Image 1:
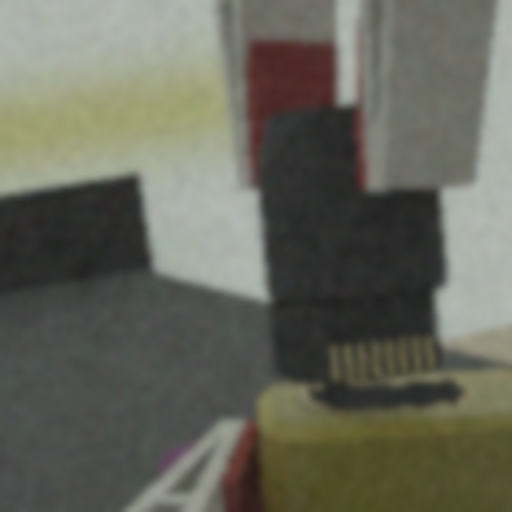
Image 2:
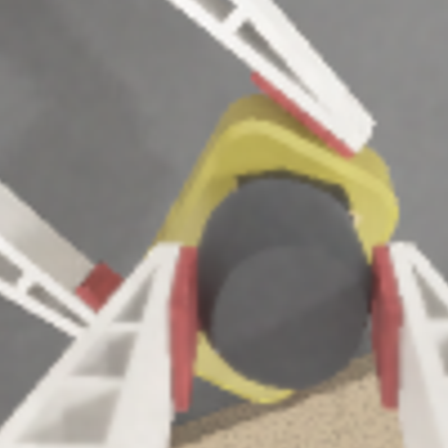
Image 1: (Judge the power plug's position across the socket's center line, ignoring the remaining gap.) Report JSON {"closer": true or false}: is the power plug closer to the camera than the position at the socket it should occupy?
{"closer": true}

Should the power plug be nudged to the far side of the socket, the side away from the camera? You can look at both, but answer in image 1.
Yes

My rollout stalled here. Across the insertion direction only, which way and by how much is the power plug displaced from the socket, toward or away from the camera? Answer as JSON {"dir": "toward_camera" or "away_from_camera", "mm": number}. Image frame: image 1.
{"dir": "toward_camera", "mm": 2.5}

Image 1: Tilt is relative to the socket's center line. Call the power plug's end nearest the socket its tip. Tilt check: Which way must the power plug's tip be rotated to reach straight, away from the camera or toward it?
The tip must be rotated 3° away from the camera.

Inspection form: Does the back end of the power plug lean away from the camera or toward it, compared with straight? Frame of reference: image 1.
The back end leans 3° away from the camera.

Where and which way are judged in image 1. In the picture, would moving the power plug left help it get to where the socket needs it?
No

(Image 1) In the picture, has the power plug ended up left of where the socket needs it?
Yes

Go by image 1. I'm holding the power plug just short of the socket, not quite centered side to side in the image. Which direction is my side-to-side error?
Leftward.

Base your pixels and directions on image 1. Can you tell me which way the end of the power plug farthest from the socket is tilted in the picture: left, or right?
Left

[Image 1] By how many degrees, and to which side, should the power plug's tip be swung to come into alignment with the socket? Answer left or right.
3 degrees, left
